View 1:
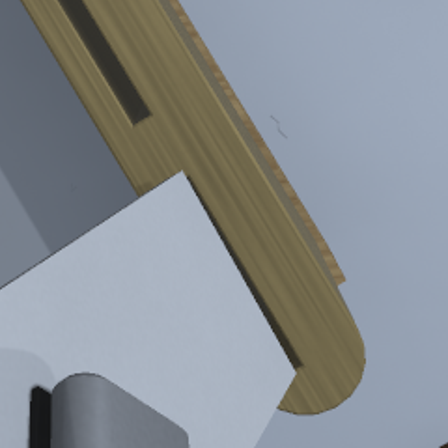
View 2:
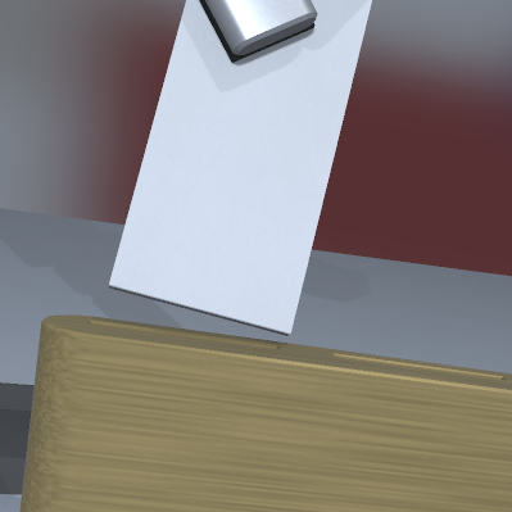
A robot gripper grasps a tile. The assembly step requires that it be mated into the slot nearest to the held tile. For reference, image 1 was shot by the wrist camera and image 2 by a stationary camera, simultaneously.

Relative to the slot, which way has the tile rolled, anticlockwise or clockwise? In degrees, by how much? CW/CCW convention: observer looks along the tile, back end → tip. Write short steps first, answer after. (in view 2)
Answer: Across its tip, its midline runs from [108, 286] to [289, 335]
Matched to the slot, that would run from [108, 286] to [289, 335]
So it's rolled about 0°
Final answer: 0 degrees
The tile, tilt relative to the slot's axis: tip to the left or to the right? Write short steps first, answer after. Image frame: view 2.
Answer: Tip at [200, 311]
50 mm back along its center line: [261, 76]
If it were straight, that would be at [237, 50]
The difference has a component of 28.3 px to the right
At about 5.19 px/mm, that's 28.3 / 5.19 = 5.5 mm
Its back end leans asin(5.5 / 50) = 6° that way, so its tip points to the left
Final answer: left
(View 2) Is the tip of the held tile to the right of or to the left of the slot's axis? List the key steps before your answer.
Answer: Tip at [200, 311], slot at [185, 335]
Gap along the axis ≈ 5.0 mm
Pushed straight in, it lands at [197, 336]
Its miss has a component of 11.4 px to the right
Scale that way ≈ 5.16 px/mm
Offset = 11.4 / 5.16 = 2.2 mm
Final answer: right
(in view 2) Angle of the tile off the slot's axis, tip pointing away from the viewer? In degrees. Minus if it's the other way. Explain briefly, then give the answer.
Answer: If it were straight, the tile would be seen about 81° from end-on
It's seen about 99° from end-on
Its back end leans 99 - 81 = 18° away from the viewer, so its tip points toward the viewer
Final answer: -18
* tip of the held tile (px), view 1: [230, 273]
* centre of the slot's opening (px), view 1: [235, 276]
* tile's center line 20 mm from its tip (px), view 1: [189, 317]
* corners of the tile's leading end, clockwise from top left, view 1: [167, 178], [182, 170], [296, 372], [279, 379]
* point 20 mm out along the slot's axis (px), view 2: [200, 234]
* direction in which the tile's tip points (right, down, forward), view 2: [-0.22, 0.96, -0.14]
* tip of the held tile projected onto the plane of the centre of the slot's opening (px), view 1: [229, 264]
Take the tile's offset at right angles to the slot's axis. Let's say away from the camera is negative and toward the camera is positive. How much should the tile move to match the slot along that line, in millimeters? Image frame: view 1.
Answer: -2.1 mm
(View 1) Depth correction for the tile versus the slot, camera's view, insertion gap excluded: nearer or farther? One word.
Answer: farther
